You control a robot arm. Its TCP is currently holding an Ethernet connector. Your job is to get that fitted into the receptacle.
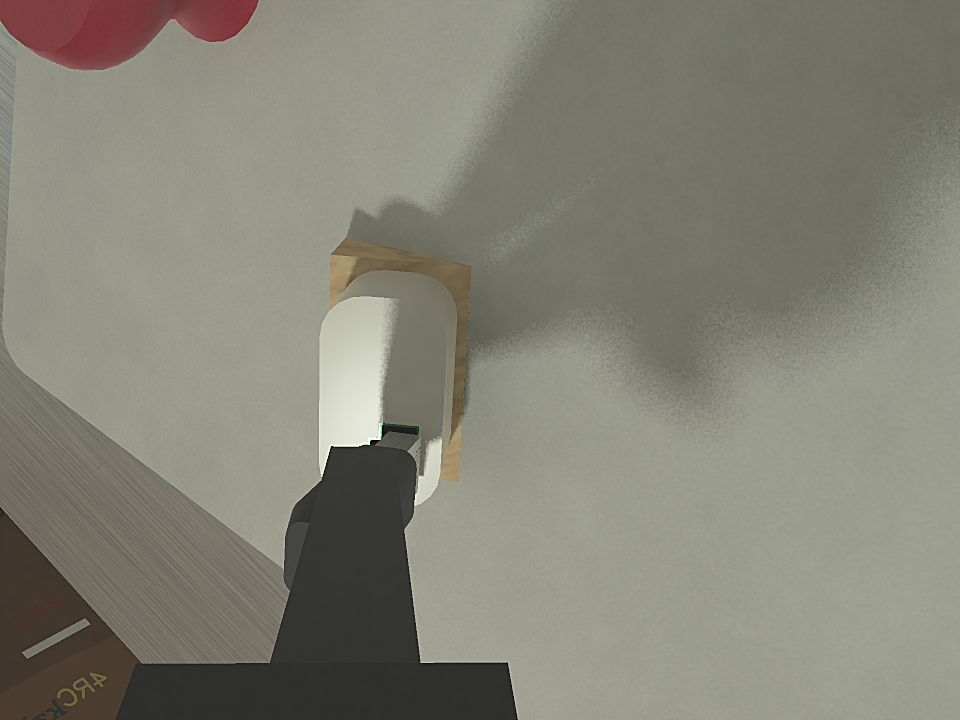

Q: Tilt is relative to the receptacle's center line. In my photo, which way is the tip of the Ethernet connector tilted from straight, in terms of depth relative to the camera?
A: Away from the camera

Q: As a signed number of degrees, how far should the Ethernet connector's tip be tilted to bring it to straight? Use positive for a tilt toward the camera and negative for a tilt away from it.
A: +6°

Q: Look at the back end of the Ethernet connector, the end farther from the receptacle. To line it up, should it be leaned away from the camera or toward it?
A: Away

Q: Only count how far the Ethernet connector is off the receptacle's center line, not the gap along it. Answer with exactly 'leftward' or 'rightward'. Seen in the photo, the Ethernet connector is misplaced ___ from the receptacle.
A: rightward

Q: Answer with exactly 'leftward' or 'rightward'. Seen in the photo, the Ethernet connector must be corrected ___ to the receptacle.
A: leftward

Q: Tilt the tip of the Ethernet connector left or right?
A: Left

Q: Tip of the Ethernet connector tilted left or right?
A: Right

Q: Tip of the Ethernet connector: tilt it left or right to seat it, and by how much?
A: Left by 8°
